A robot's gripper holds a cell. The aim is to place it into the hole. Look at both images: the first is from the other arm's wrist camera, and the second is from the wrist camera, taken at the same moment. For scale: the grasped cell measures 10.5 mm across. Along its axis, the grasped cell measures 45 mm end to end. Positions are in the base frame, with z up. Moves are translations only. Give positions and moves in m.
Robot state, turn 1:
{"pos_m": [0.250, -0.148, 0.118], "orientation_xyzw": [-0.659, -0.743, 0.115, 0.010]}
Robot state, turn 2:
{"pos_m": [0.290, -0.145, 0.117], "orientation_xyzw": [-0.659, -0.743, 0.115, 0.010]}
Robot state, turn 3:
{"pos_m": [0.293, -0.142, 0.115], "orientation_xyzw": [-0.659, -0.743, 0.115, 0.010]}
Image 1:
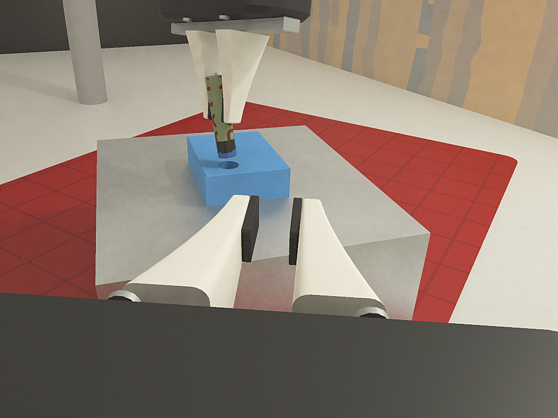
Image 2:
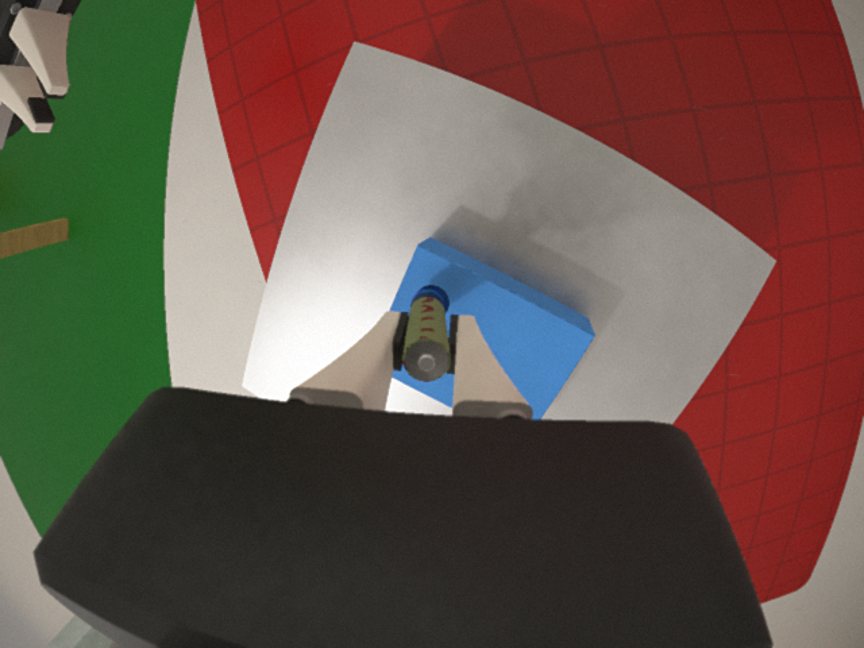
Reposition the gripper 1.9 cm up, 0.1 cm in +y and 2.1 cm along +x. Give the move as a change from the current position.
[0.021, 0.001, 0.019]
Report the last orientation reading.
[-0.659, -0.743, 0.115, 0.010]
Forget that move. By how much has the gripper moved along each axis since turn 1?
[0.043, 0.006, -0.003]
